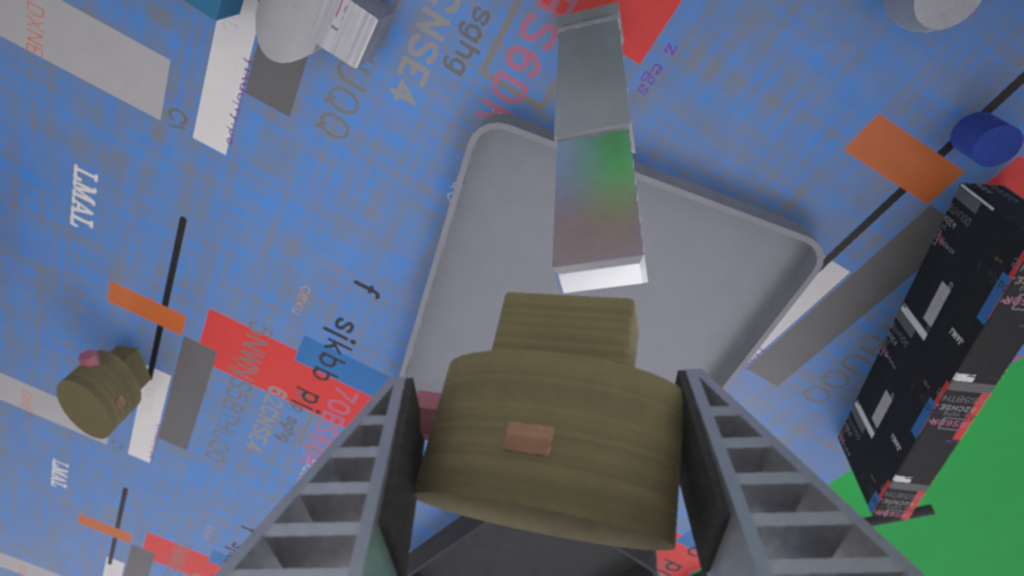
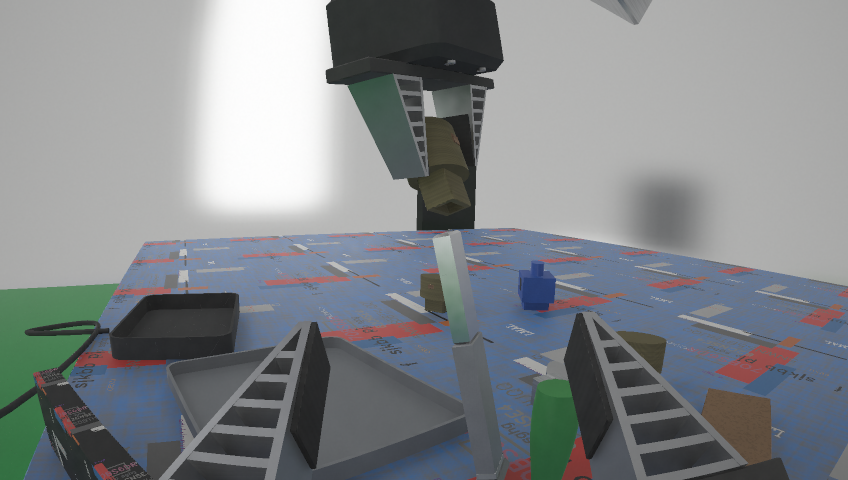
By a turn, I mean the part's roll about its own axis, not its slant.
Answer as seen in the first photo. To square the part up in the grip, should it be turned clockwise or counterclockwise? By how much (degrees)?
12° clockwise
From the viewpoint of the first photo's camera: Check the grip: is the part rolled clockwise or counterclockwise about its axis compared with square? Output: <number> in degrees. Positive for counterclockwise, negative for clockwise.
12
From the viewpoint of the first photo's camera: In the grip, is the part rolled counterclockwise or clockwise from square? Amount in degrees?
12° counterclockwise
